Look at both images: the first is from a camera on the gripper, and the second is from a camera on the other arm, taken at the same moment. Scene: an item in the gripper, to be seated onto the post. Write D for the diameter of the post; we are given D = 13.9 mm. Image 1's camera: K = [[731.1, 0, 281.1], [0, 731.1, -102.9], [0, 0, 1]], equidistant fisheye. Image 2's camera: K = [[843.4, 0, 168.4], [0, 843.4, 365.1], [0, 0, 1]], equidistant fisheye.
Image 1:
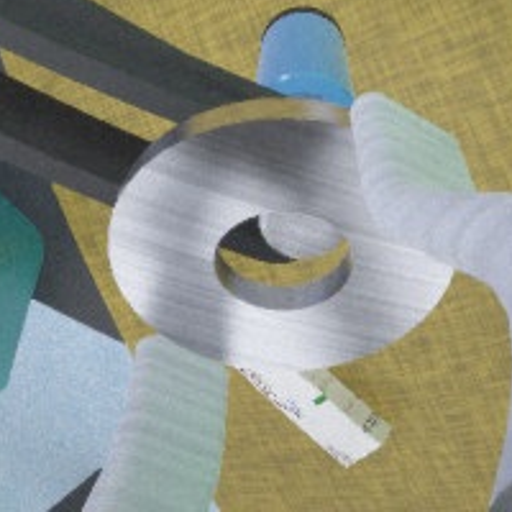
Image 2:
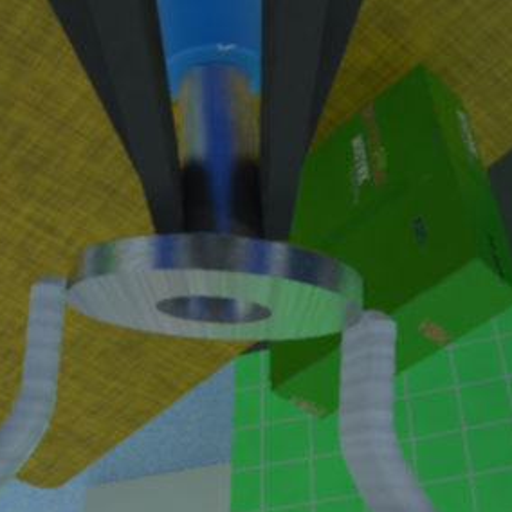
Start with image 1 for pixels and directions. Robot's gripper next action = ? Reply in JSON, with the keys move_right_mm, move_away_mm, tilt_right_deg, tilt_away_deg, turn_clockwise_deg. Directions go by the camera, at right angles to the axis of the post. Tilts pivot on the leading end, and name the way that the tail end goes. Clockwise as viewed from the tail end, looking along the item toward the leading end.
{"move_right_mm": 3.4, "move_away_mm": -0.5, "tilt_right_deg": -1, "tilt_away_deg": -7, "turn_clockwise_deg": 0}
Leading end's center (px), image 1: [283, 240]
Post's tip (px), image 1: [306, 225]
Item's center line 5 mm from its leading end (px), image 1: [283, 262]
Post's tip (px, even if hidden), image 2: [225, 266]
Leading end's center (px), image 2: [215, 279]
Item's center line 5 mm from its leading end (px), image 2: [213, 308]
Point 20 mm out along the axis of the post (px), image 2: [230, 382]
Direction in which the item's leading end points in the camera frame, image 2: [0.07, -0.99, 0.16]
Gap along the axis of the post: 3.2 mm
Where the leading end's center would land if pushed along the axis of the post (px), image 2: [214, 261]
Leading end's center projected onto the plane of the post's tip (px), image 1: [283, 228]
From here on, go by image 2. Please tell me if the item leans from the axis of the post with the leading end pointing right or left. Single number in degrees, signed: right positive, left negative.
6
